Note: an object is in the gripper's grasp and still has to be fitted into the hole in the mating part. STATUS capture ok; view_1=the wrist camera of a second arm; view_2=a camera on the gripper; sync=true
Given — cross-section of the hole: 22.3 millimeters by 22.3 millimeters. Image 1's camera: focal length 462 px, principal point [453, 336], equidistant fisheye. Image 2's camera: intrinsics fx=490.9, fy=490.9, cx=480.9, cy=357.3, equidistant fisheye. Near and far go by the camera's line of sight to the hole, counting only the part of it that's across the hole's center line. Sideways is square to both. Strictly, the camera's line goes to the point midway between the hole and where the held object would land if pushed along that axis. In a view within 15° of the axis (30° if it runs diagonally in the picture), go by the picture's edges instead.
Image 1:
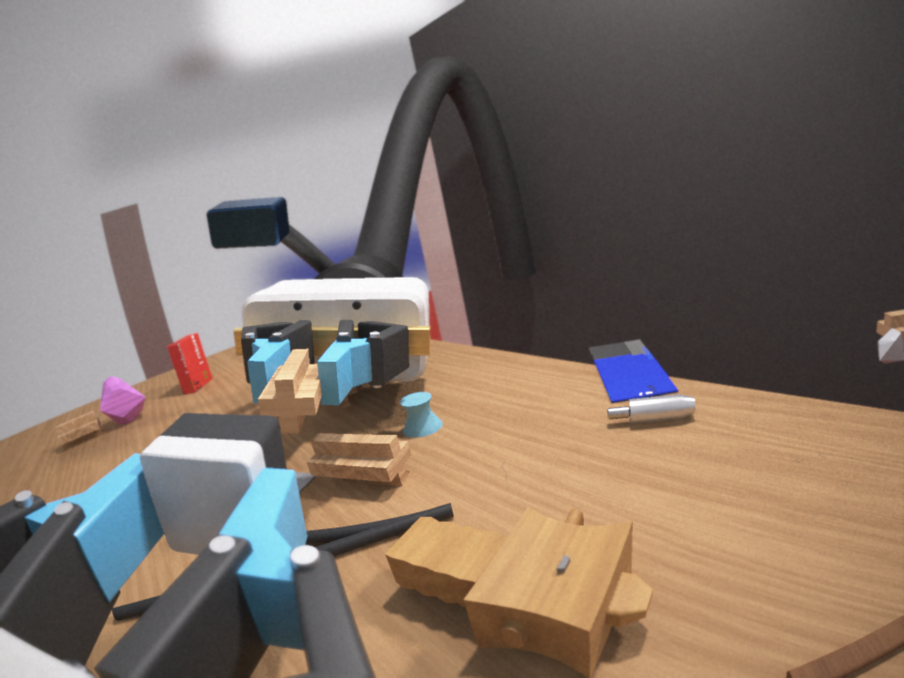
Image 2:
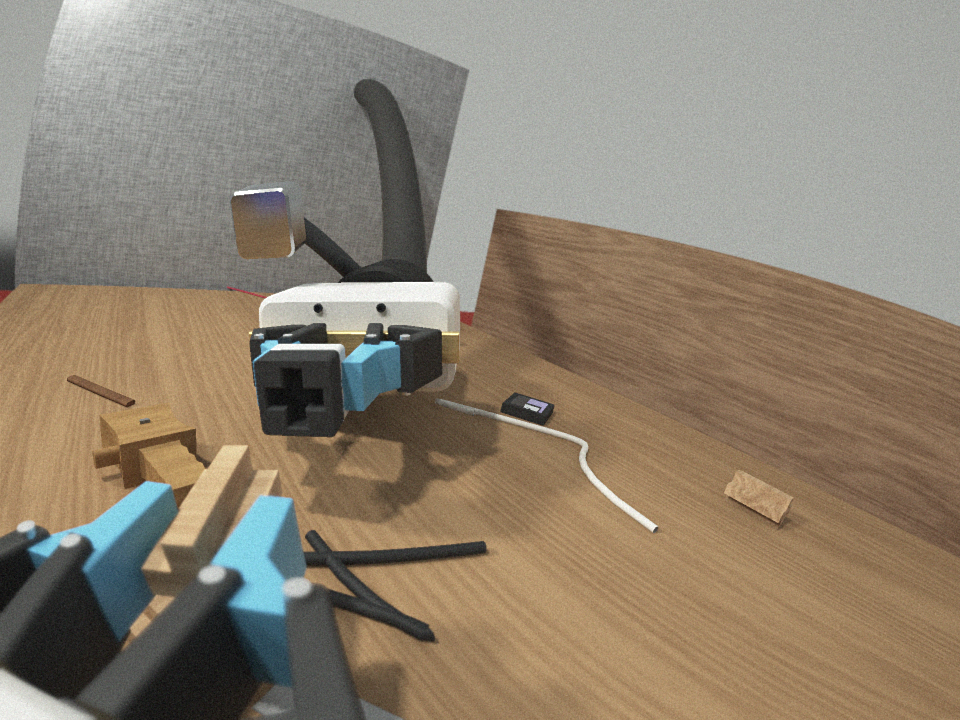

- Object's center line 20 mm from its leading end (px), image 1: [294, 389]
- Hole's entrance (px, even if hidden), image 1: [237, 462]

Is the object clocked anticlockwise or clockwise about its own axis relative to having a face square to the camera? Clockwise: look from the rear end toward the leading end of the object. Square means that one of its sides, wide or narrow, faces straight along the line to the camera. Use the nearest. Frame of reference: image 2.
Anticlockwise
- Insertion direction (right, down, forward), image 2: [-0.05, -0.26, 0.96]
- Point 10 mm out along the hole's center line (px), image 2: [285, 409]
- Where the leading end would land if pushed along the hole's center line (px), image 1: [239, 478]
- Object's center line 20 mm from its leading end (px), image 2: [222, 522]
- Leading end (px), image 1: [286, 407]
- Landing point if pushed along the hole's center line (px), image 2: [296, 413]

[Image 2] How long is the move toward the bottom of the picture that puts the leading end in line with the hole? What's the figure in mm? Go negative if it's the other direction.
-5.4
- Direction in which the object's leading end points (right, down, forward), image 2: [-0.16, -0.29, 0.95]
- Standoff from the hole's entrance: 51.3 mm

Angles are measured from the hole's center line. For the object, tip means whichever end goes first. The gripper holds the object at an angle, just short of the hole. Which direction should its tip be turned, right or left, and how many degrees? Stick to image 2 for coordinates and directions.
Right, 6 degrees

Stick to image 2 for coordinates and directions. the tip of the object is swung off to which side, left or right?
left

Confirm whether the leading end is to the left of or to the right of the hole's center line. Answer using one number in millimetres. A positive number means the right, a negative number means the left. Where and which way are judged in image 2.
0.3
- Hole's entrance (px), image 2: [294, 399]

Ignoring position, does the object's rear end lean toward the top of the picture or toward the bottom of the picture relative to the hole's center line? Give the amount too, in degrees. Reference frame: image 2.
Down, 1°

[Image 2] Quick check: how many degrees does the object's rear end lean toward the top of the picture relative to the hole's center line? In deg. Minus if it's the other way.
-1
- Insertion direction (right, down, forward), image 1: [0.06, 0.26, -0.96]
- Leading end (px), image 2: [243, 481]

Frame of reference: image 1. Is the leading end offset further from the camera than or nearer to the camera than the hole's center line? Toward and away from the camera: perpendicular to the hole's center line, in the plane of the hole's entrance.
Further

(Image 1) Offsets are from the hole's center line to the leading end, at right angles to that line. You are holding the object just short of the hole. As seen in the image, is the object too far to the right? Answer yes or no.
Yes
